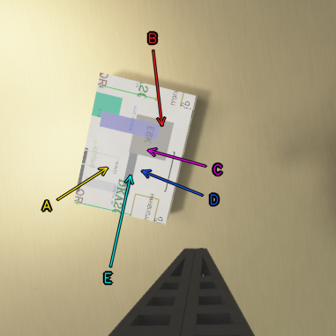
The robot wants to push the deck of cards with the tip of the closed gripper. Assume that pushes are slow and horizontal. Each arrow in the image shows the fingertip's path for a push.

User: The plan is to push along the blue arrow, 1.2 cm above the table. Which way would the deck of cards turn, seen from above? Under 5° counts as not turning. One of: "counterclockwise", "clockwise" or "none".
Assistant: clockwise
